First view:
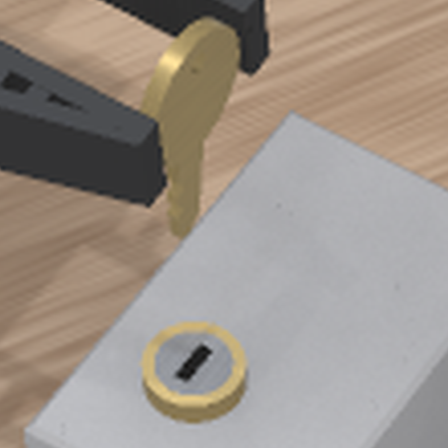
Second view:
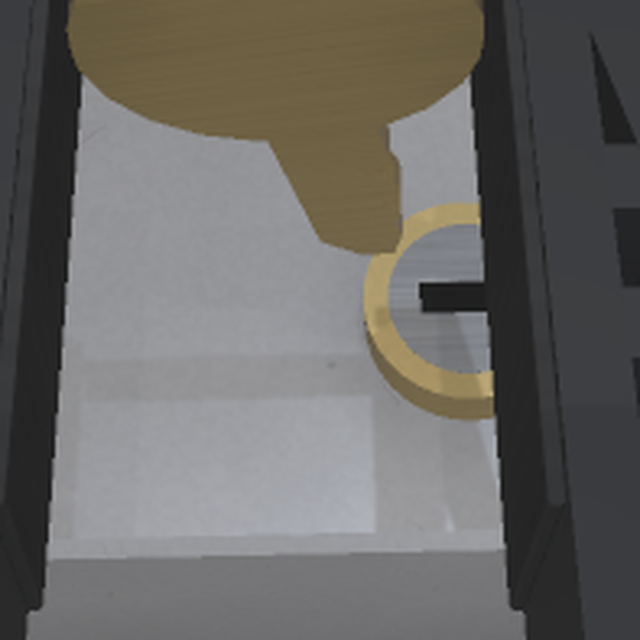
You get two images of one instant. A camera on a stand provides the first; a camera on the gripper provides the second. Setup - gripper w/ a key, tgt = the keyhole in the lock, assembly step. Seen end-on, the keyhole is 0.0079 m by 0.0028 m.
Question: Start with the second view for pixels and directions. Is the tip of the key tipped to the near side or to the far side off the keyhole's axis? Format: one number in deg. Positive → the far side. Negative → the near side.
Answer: 1
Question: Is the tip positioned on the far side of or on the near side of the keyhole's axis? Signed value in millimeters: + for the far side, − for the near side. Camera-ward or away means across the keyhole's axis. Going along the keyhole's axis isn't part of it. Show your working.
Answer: The second view: tip at (379, 240), keyhole at (467, 296)
The first view: tip at (180, 233), keyhole at (193, 363)
Let g be the gap along the axis, d the offset away from the second view's camera, and s the offset to the right in the second view
s ≈ -6.7 mm
In the second view it looks 3.7 mm out along the axis: 0.4 g + 0.91 d + 0.05 s = 3.7
In the first view it looks 21.3 mm out along the axis: 0.58 g - 0.52 d - 0.63 s = 21.3
Solving: g = 24.0 mm, d = -6.1 mm
So: -6.1
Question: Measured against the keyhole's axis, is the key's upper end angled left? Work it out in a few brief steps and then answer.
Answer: Tip at (379, 240)
30 mm back along its center line: (280, 28)
If it were straight, that would be at (365, 18)
The difference has a component of 85.0 px left
At about 16.88 px/mm, that's 85.0 / 16.88 = 5.0 mm
Its upper end leans asin(5.0 / 30) = 10° that way, so its tip points right
So: yes
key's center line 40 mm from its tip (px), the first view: (190, 50)
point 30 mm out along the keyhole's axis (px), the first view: (185, 255)
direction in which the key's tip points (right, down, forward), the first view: [-0.13, 0.64, 0.76]
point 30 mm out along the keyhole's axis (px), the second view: (471, 123)
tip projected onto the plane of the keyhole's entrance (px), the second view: (387, 366)
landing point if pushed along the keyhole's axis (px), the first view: (187, 320)
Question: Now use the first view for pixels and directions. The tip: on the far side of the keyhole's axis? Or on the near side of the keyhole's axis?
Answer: far side
